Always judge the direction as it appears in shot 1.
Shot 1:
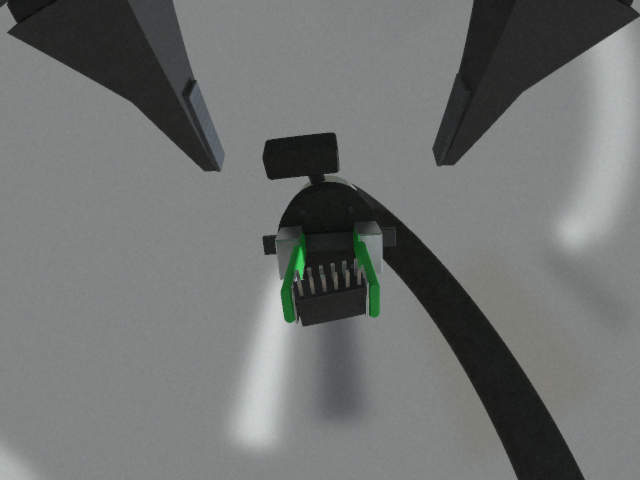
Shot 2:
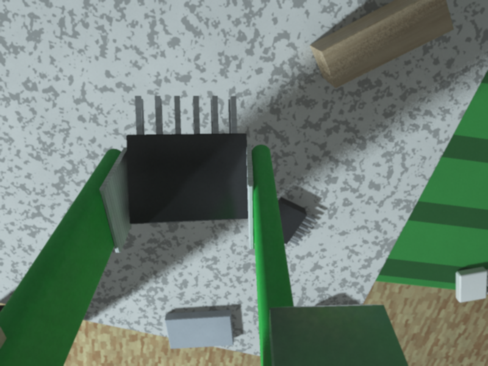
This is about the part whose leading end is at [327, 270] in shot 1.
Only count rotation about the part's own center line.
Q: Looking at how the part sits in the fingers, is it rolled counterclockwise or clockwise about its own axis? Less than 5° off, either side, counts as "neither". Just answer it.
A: Counterclockwise
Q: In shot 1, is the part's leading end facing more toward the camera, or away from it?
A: Toward
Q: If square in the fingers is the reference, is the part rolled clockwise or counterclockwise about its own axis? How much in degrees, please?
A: 9° counterclockwise
